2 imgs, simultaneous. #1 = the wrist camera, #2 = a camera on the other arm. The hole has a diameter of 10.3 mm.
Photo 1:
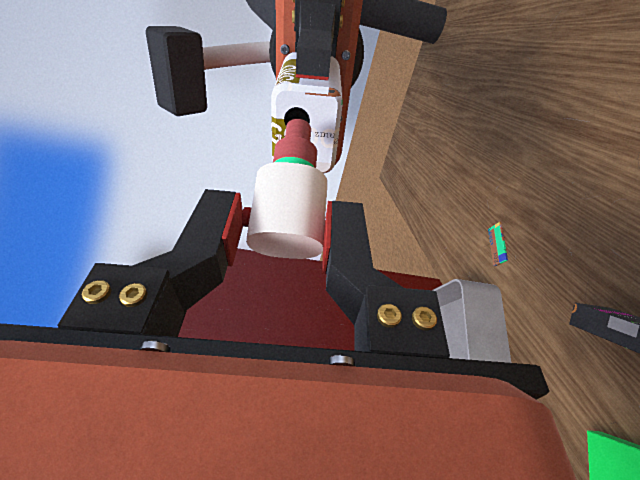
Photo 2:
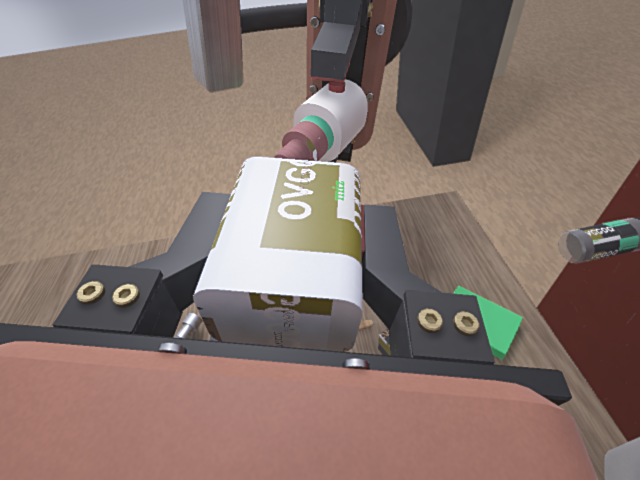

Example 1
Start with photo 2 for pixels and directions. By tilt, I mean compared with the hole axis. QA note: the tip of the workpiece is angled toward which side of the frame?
Left
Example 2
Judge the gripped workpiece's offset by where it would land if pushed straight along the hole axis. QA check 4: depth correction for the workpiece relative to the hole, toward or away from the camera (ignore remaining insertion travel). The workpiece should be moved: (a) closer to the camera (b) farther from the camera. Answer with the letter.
a
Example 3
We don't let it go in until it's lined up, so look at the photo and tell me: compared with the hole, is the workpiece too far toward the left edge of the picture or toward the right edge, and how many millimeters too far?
Toward the left edge, 1.3 mm
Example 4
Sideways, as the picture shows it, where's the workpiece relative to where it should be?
Too far left
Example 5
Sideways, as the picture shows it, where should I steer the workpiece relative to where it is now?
Further right
